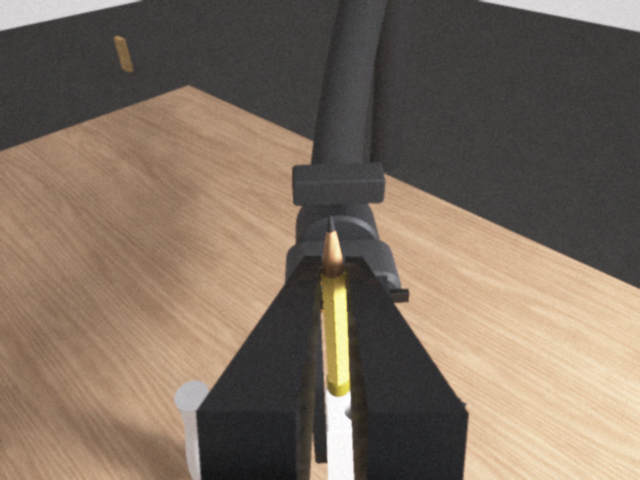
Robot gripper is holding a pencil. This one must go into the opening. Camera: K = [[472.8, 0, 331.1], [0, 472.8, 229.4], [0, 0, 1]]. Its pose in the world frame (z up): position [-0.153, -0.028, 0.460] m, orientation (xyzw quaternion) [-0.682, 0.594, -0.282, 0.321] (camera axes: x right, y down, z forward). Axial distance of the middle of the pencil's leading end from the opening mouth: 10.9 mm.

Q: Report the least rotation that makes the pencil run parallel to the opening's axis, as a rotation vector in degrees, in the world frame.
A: [2, 0, 0]
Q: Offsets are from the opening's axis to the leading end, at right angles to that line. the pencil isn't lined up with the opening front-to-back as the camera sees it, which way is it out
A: back, away from the camera
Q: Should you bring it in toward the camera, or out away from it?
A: In toward the camera
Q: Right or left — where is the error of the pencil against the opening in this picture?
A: Left
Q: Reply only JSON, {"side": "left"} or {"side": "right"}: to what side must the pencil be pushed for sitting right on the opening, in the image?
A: {"side": "right"}
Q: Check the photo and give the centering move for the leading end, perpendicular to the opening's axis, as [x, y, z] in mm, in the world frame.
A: [-1.1, -8.4, 0.2]
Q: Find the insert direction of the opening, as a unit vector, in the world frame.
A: [-0.07, -0.02, -1.00]
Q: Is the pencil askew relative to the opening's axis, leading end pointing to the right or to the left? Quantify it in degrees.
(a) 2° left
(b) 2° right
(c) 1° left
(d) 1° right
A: b
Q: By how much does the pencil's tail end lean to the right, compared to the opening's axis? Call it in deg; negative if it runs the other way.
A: -2
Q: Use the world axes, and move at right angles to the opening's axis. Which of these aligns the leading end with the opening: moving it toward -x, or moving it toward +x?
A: -x
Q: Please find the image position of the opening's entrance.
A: (356,408)
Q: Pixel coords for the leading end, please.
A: (338,389)
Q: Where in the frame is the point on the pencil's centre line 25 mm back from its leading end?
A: (336,351)
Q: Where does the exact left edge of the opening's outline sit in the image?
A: (342,407)
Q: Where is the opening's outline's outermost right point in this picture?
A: (370,408)
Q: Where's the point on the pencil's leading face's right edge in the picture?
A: (347,389)
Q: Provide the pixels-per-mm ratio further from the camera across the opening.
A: 1.9
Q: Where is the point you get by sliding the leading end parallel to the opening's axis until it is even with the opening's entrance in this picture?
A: (338,404)
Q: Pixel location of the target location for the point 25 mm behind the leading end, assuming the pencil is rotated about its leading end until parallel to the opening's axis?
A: (338,351)
